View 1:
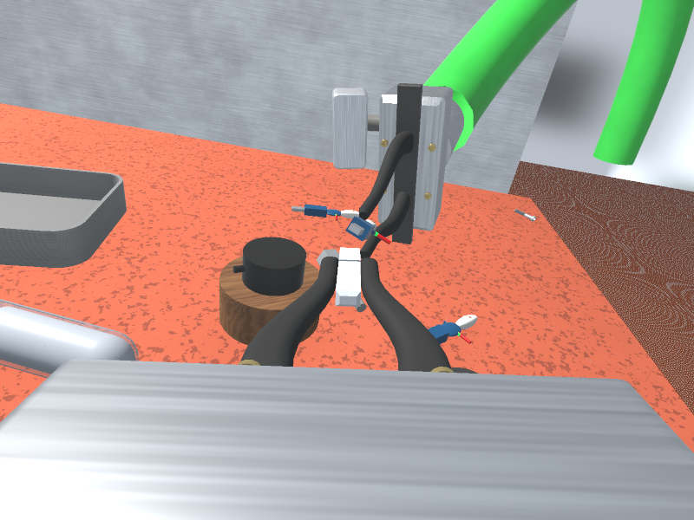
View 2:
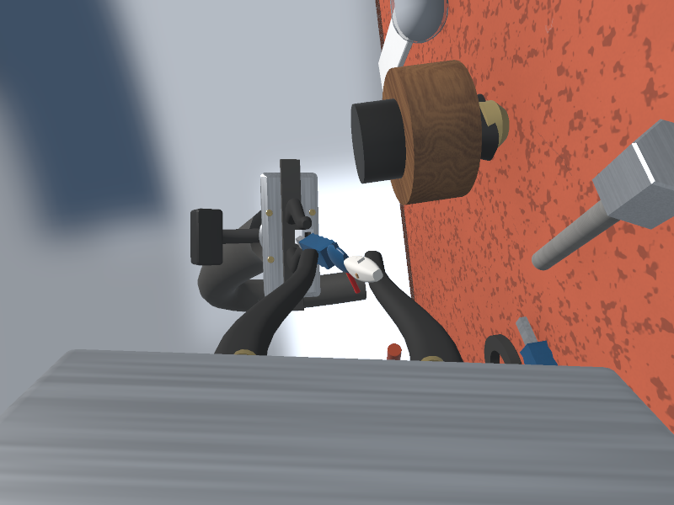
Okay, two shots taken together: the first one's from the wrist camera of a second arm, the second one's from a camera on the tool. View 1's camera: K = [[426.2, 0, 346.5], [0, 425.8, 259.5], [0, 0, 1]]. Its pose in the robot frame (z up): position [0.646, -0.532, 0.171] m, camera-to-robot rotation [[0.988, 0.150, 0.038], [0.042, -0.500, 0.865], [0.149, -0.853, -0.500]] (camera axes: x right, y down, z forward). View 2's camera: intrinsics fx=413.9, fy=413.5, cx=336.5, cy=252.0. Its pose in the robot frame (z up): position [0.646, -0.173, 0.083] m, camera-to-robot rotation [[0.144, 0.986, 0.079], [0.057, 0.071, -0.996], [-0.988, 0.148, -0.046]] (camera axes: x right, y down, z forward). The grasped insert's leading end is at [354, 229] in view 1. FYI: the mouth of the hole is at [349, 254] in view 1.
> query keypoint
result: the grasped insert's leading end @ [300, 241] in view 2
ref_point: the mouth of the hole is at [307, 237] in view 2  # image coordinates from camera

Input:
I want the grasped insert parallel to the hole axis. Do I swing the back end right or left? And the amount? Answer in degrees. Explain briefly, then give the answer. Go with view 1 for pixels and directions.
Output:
Leading end at [354, 229]
50 mm back along its center line: [367, 227]
If it were straight, that would be at [355, 200]
The difference has a component of 13.5 px right
At about 1.84 px/mm, that's 13.5 / 1.84 = 7.3 mm
Its back end leans asin(7.3 / 50) = 8° that way, so its leading end points left
Answer: Left, 8 degrees
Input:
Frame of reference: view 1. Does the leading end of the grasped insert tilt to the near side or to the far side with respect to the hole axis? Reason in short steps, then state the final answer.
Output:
Leading end at [354, 229]
50 mm back along its center line: [367, 227]
If it were straight, that would be at [355, 200]
The difference has a component of 24.7 px to the far side
At about 1.78 px/mm, that's 24.7 / 1.78 = 13.9 mm
Its back end leans asin(13.9 / 50) = 16° that way, so its leading end points to the near side
Answer: Near side
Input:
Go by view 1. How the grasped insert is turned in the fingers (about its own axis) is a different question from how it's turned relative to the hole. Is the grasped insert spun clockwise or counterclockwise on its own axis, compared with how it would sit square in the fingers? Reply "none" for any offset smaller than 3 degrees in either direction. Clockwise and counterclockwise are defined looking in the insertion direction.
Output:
Counterclockwise
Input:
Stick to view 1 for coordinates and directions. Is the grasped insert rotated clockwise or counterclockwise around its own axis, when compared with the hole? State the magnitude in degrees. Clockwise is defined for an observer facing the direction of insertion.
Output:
Counterclockwise, 29 degrees
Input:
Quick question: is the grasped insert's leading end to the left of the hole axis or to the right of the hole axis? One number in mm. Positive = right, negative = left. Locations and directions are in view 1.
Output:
1.7
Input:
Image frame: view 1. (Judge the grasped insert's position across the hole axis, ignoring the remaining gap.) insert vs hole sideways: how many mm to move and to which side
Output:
1.7 mm, left
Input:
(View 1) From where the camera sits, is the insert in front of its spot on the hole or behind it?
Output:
in front
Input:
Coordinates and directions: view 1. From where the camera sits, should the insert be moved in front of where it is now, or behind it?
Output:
behind
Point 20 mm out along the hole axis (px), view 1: [350, 238]
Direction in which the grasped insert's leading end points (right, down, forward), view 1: [-0.16, 0.09, -0.98]
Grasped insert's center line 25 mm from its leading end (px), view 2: [323, 251]
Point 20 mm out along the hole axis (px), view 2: [313, 238]
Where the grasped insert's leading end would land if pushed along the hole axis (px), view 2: [296, 241]
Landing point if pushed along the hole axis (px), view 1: [354, 241]
